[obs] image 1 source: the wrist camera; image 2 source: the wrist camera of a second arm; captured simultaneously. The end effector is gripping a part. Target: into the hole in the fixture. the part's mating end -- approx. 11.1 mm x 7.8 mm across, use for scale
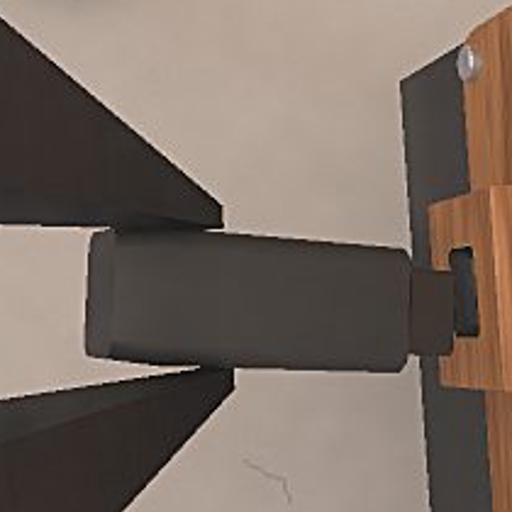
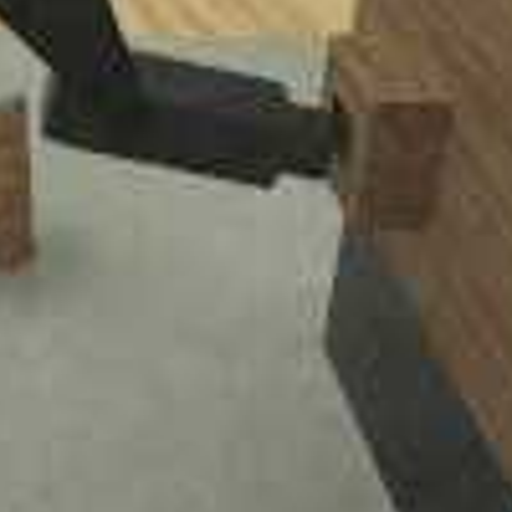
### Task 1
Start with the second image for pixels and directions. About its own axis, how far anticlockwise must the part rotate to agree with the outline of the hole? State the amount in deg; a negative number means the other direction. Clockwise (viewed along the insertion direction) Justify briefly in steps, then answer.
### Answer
Across its tip, its midline runs from (318, 167) to (332, 124)
Matched to the hole, that would run from (318, 167) to (332, 123)
So it's rolled about 1° clockwise
Answer: 1

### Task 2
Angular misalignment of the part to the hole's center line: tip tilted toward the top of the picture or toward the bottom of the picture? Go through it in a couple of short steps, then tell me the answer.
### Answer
Tip at (325, 145)
30 mm back along its center line: (142, 106)
If it were straight, that would be at (138, 143)
The difference has a component of 36.9 px toward the top of the picture
At about 6.53 px/mm, that's 36.9 / 6.53 = 5.7 mm
Its rear end leans asin(5.7 / 30) = 11° that way, so its tip points toward the bottom of the picture
Answer: down

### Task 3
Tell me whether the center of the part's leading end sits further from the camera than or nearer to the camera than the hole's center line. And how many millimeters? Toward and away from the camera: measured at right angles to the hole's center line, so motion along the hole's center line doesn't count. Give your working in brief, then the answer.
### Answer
The second image: tip at (325, 145), hole at (339, 129)
The first image: tip at (440, 313), hole at (463, 292)
Let g be the gap along the axis, d the offset away from the second image's camera, and s the offset downward in the second image
s ≈ 2.6 mm
In the second image it looks 2.2 mm out along the axis: 0.95 g + 0.3 d = 2.2
In the first image it looks 2.6 mm across the axis (down is positive): -0.89 d + 0.47 s = 2.6
Solving: g = 2.8 mm, d = -1.5 mm
Answer: 1.5 mm nearer

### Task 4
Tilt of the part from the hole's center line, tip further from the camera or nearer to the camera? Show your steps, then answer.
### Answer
If it were straight, the part would be seen about 73° from end-on
It's seen about 75° from end-on
Its rear end leans 75 - 73 = 2° further from the camera, so its tip points nearer to the camera
Answer: nearer

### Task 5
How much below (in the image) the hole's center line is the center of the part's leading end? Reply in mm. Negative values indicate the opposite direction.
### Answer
2.6

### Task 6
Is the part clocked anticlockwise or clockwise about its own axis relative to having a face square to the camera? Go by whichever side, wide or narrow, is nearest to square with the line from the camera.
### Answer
clockwise
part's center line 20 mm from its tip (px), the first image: (299, 305)
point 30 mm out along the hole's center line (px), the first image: (236, 307)
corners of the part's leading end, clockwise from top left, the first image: (427, 272), (457, 270), (453, 356), (423, 355)
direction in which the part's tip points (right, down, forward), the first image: [0.86, 0.05, 0.51]
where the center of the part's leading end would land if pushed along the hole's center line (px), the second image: (342, 146)
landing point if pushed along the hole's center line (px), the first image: (460, 312)

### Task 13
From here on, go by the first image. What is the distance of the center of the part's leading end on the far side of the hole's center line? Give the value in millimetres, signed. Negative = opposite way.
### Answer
1.6

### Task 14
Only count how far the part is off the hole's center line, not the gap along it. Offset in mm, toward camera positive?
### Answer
-1.6 mm
